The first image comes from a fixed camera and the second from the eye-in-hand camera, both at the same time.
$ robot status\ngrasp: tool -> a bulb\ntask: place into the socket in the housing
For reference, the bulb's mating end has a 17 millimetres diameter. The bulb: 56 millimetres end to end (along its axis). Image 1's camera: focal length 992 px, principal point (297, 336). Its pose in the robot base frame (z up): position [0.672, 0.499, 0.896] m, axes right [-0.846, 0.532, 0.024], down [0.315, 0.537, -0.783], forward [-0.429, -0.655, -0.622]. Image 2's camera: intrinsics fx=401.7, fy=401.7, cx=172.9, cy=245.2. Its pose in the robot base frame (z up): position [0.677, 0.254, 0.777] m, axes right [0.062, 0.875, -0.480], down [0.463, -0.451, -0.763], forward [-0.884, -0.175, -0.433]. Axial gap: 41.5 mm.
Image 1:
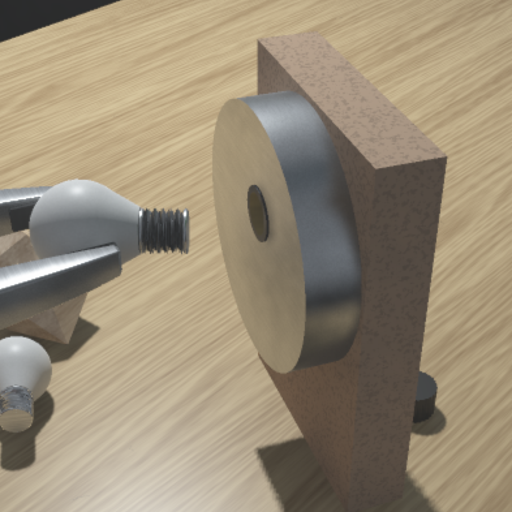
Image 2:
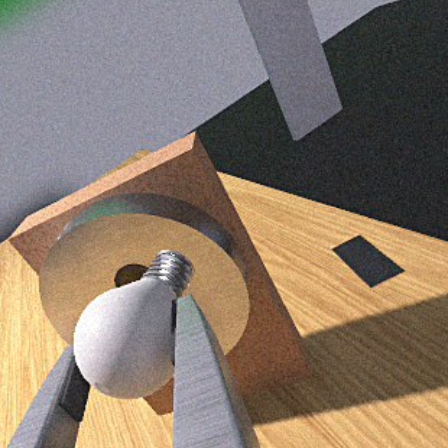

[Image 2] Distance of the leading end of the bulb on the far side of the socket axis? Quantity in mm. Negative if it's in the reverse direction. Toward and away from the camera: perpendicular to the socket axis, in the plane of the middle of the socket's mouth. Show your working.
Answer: Image 2: leading end at (175, 264), socket at (136, 283)
Image 1: leading end at (188, 231), socket at (256, 213)
Let g be the gap along the axis, d the offset away from image 2's camera, and s the offset to the right in image 2
s ≈ 15.4 mm
In image 2 it looks -11.1 mm out along the axis: 0.64 g + 0.77 d - 0.04 s = -11.1
In image 1 it looks 25.4 mm out along the axis: 0.96 g + 0.27 d - 0.08 s = 25.4
Solving: g = 41.2 mm, d = -47.9 mm
Answer: -47.9

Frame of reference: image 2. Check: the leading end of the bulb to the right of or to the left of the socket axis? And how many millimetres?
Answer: 15.4 mm right

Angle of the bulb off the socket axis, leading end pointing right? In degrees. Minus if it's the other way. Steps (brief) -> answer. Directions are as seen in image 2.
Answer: Leading end at (175, 264)
50 mm back along its center line: (111, 370)
If it were straight, that would be at (158, 364)
The difference has a component of 43.5 px left
At about 3.33 px/mm, that's 43.5 / 3.33 = 13.1 mm
Its tail end leans asin(13.1 / 50) = 15° that way, so its leading end points right
Answer: 15

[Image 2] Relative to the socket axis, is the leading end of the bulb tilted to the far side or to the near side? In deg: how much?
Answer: 13° to the near side
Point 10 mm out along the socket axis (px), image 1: (234, 218)
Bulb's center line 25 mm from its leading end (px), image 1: (118, 230)
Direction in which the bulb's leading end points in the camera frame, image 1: [1.00, 0.01, 0.03]
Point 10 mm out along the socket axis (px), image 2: (132, 295)
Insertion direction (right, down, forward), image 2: [0.10, -0.54, 0.84]
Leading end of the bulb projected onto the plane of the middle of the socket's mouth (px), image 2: (183, 214)
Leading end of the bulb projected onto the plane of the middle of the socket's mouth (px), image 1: (295, 211)
